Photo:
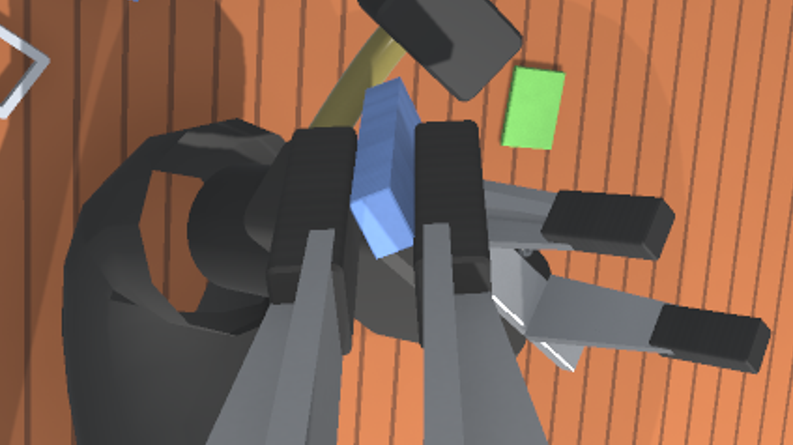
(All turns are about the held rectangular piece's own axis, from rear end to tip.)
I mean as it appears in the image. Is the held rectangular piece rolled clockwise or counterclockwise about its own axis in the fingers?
Counterclockwise

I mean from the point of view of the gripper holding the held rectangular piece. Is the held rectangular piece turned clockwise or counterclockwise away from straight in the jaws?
Counterclockwise

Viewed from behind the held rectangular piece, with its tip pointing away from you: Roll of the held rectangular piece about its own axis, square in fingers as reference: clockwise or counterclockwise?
Counterclockwise

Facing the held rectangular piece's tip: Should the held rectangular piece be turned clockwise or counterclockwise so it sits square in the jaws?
Counterclockwise
